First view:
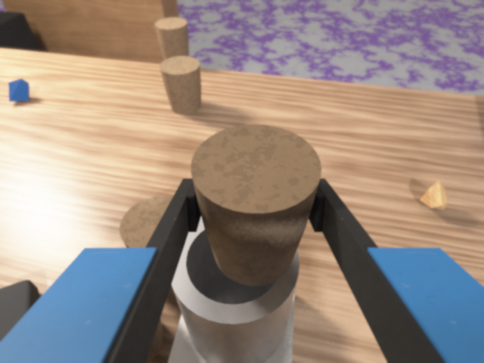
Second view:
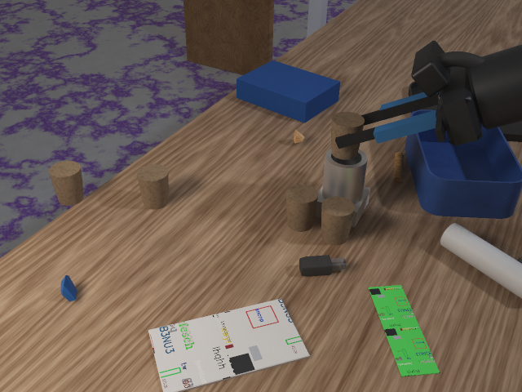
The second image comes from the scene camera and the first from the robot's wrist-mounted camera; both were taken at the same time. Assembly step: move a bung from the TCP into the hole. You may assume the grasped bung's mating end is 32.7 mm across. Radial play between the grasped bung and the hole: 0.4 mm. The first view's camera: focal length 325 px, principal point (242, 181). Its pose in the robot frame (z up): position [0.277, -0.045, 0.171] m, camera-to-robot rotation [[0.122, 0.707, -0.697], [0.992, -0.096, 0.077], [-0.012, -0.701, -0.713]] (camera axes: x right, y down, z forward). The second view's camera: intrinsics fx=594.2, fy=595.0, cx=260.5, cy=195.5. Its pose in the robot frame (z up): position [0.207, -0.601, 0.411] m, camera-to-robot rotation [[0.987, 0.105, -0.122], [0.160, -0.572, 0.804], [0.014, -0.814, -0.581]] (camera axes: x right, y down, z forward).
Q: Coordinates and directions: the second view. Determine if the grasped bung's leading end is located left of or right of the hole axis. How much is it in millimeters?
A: 2.7 mm left

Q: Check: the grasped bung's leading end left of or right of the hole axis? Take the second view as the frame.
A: Left

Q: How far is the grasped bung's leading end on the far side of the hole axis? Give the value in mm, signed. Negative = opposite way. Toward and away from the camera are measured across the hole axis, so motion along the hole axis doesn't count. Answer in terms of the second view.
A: 7.3

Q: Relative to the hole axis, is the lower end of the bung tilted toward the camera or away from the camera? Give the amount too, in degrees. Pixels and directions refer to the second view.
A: 0°

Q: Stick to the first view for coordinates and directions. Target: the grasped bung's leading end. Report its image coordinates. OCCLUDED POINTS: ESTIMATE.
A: (253, 248)

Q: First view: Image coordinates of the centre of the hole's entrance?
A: (234, 257)

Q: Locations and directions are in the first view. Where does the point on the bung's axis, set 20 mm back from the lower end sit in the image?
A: (254, 213)

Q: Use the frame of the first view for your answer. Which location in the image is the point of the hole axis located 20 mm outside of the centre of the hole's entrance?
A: (232, 223)

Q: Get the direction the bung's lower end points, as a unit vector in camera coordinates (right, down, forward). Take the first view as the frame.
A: [0.01, 0.70, 0.71]

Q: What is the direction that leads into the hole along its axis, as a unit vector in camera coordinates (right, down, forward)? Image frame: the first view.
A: [0.01, 0.70, 0.71]

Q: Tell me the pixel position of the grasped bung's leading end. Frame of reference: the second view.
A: (344, 153)

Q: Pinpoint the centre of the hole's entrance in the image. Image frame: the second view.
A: (346, 156)

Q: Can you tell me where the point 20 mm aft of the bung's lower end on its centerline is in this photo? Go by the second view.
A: (346, 137)

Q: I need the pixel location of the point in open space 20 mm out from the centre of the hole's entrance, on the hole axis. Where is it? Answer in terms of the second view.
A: (348, 140)

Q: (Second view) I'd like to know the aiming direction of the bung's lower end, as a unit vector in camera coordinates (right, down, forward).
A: [-0.01, 0.81, 0.58]

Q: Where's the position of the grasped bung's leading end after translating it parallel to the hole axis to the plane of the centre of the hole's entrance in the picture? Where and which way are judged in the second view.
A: (344, 153)

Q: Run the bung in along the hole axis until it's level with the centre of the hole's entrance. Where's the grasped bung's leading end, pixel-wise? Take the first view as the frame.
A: (253, 249)
